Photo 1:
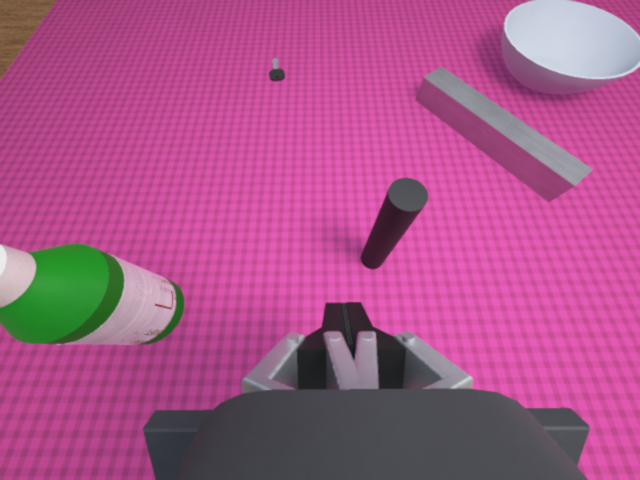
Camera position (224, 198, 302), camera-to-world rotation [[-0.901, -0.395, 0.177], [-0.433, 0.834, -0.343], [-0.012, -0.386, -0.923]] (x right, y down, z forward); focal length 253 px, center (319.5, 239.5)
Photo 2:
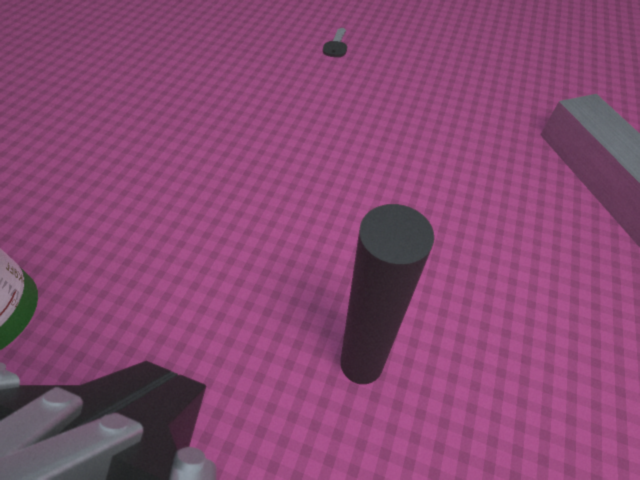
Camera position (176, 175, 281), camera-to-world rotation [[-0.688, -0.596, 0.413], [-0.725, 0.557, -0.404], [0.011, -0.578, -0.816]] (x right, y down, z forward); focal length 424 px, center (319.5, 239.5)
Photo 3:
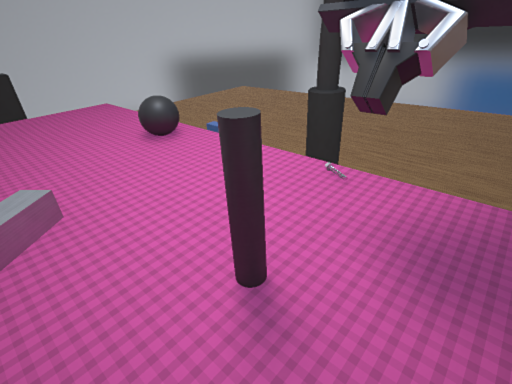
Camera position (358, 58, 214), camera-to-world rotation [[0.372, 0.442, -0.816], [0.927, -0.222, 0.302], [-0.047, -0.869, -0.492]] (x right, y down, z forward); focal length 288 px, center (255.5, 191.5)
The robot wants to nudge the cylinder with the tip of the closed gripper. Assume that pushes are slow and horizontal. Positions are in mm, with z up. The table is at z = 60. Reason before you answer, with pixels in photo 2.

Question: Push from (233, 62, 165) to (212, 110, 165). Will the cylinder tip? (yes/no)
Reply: Center of mass: (374, 315)
Path: (426, 162) to (384, 269)
The push is 105 mm up, and the edge of the base is 11 mm past the center of mass.
Tipping takes table friction over about 0.1, and most tables have more.
Answer: yes
